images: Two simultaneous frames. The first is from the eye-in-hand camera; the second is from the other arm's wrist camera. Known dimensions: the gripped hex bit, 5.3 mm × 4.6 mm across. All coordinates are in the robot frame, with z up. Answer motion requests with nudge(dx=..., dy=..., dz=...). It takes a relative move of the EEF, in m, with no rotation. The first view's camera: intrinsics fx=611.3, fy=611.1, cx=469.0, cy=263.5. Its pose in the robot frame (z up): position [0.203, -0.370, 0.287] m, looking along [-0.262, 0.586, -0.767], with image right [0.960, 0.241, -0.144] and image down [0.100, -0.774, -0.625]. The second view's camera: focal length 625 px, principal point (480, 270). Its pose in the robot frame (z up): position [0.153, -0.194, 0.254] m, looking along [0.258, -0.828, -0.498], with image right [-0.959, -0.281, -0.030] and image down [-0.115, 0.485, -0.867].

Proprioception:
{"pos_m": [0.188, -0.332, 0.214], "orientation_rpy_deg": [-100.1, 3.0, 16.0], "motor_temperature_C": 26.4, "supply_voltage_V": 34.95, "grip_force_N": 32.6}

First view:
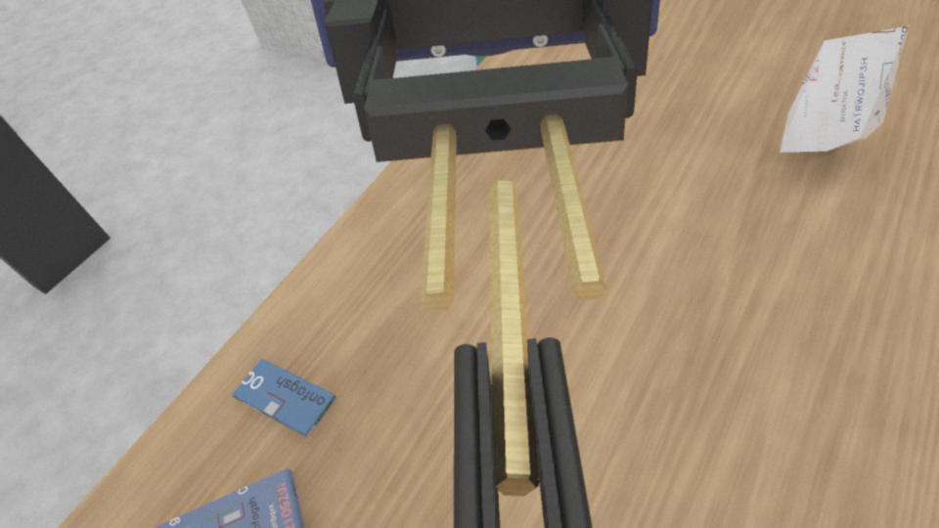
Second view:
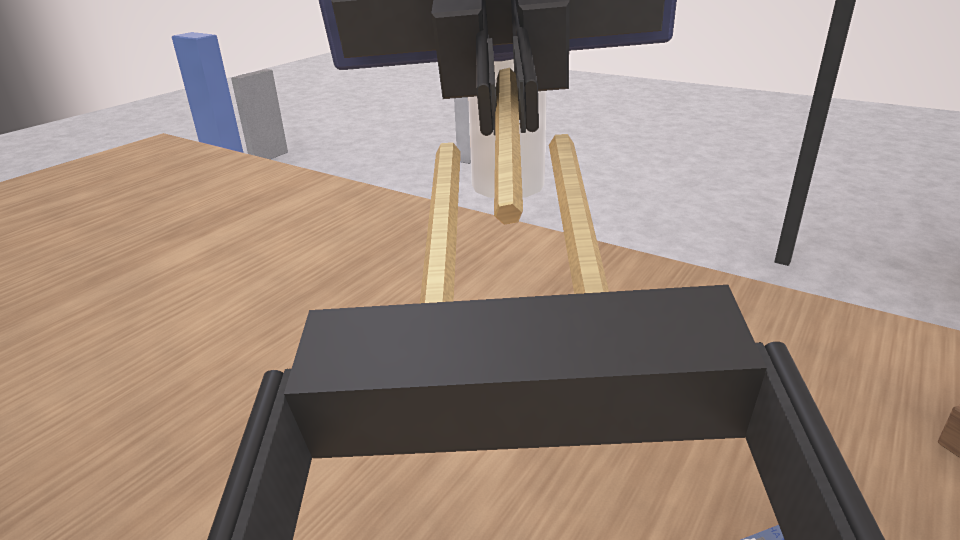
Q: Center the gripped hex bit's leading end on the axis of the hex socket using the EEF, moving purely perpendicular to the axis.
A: nudge(dx=0.000, dy=0.000, dz=-0.002)
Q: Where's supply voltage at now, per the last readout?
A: 34.95 V
